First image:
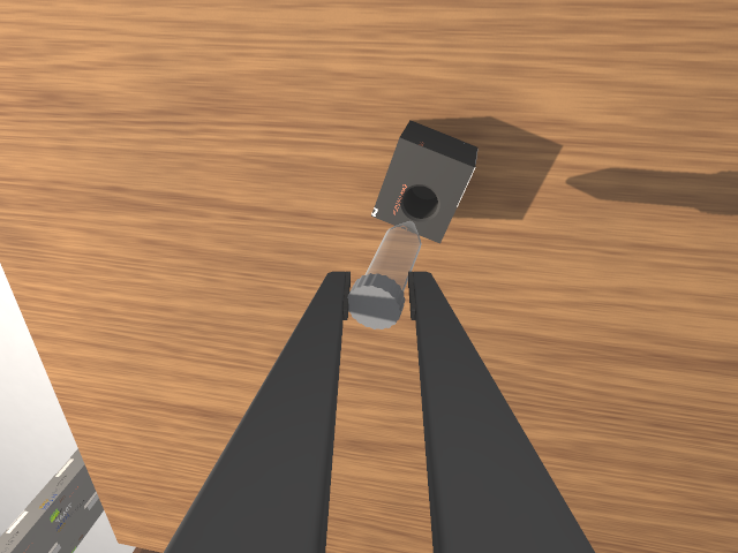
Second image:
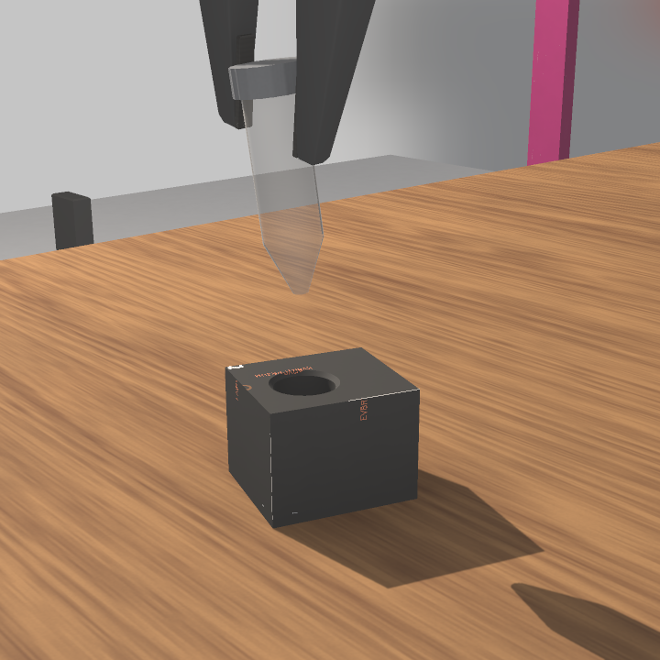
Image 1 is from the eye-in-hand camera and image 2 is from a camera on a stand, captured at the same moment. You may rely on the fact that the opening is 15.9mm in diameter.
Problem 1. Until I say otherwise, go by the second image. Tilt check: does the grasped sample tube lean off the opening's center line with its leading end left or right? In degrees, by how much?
right, 7°
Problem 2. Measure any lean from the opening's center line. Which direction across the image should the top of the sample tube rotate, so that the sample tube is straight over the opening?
Right
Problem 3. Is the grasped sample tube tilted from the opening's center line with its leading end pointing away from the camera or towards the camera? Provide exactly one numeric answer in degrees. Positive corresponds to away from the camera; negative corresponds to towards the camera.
+1
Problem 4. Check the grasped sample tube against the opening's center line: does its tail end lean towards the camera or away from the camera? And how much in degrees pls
towards, 1°
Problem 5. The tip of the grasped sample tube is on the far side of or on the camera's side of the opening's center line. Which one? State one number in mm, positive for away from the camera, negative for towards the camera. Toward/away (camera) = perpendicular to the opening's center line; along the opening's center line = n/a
+1
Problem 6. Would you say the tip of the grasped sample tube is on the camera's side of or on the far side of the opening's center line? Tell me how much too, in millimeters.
far side, 1 mm
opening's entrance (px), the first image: [420, 203]
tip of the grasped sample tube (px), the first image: [410, 224]
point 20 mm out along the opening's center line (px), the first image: [413, 221]
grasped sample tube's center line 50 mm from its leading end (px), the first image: [377, 298]
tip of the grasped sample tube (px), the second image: [300, 292]
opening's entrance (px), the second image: [304, 382]
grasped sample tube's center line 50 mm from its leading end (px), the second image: [271, 86]
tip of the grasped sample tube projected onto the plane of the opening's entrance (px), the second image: [302, 381]
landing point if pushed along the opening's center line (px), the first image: [417, 203]
